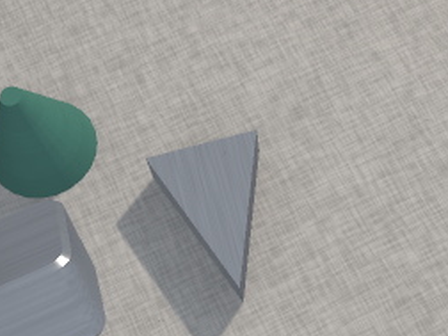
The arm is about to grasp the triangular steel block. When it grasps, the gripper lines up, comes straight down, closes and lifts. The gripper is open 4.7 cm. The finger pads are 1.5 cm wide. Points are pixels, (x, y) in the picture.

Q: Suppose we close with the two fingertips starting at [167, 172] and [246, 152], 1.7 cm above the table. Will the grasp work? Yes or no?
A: No
